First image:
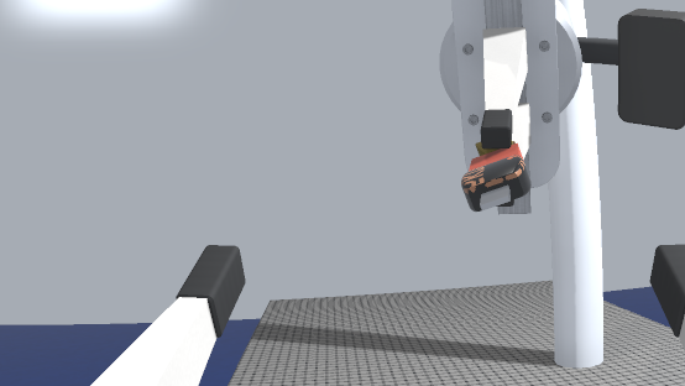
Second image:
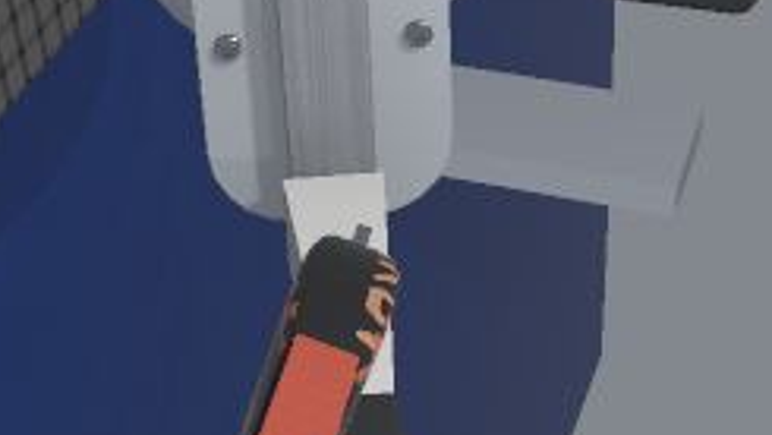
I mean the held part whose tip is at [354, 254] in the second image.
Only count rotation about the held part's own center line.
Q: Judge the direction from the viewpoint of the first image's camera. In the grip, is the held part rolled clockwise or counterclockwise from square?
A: counterclockwise
